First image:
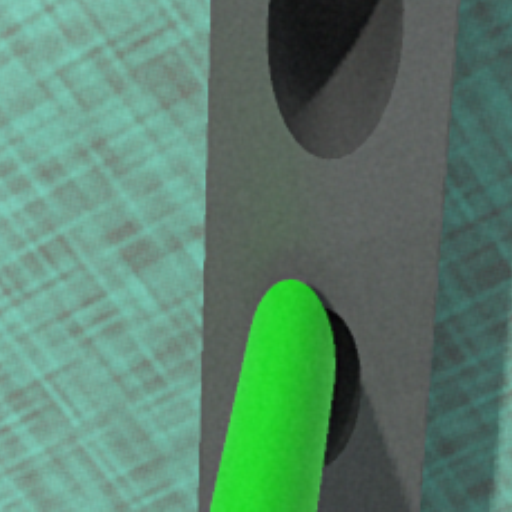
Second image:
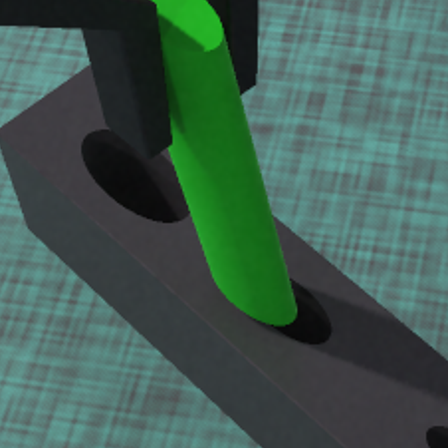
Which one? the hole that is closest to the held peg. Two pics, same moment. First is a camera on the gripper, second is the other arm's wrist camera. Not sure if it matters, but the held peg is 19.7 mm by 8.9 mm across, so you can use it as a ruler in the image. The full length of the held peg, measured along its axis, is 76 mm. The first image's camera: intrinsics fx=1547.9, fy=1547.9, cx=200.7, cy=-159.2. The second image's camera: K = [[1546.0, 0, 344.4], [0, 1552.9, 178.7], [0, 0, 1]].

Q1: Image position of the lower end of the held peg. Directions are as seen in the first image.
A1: [290, 363]
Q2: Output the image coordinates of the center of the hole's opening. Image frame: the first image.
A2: [316, 389]
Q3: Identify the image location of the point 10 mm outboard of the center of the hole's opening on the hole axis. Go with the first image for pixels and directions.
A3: [316, 455]
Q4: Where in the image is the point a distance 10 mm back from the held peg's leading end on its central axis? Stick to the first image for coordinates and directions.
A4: [279, 429]
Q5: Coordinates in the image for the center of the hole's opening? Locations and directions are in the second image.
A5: [287, 305]
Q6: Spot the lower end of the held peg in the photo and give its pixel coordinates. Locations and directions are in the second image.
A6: [253, 288]
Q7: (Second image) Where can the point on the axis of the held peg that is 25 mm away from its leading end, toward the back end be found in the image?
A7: [229, 211]
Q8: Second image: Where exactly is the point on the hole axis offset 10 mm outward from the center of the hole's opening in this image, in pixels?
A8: [282, 273]
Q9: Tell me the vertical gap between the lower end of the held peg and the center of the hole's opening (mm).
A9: 3 mm
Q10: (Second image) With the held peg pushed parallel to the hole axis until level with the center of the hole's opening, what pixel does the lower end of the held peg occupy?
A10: [254, 297]
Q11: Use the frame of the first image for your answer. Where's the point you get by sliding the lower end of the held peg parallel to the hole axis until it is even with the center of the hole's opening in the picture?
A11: [291, 344]
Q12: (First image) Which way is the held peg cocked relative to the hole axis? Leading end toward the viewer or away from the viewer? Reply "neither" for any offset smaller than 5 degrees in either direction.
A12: neither
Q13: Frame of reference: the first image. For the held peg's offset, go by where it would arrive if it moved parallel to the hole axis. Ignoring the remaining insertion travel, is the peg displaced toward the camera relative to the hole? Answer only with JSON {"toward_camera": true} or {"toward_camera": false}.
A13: {"toward_camera": true}
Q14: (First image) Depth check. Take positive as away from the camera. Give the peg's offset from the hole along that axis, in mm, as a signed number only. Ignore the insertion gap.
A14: -5
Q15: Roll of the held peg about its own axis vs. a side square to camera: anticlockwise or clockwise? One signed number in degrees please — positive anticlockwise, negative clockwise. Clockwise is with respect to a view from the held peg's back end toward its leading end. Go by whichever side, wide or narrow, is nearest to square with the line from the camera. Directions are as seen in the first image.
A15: +7
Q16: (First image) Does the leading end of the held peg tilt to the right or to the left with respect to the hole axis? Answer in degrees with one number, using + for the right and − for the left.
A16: +5
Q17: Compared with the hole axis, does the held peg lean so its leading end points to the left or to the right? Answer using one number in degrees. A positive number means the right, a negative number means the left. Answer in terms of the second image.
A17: +4
